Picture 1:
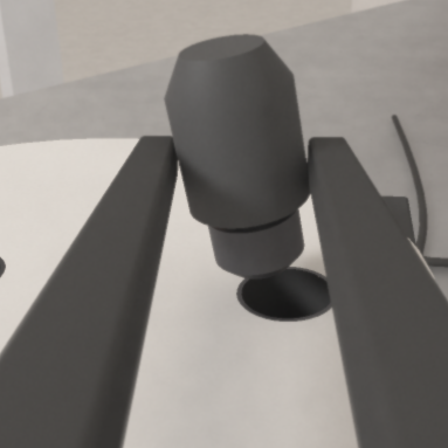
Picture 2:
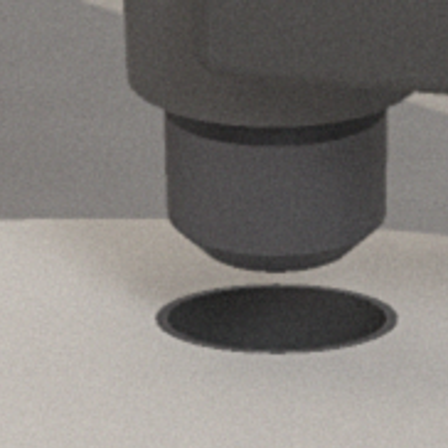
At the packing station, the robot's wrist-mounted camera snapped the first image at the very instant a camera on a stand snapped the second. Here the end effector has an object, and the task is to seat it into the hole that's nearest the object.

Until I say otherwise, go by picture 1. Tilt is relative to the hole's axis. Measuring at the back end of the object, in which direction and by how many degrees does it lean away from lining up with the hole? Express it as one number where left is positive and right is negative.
+8°

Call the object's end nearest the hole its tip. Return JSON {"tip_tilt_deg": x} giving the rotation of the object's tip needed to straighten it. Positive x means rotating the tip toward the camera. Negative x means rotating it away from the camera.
{"tip_tilt_deg": 2}

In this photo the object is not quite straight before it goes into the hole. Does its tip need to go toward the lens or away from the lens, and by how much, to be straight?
Toward the lens, 2°

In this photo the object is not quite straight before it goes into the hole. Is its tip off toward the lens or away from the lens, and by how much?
Away from the lens, 2°

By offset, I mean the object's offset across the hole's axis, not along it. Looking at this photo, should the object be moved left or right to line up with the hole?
It should be moved right.

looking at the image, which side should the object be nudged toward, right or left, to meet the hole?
right

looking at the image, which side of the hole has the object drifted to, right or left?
left

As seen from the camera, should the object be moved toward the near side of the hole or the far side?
far
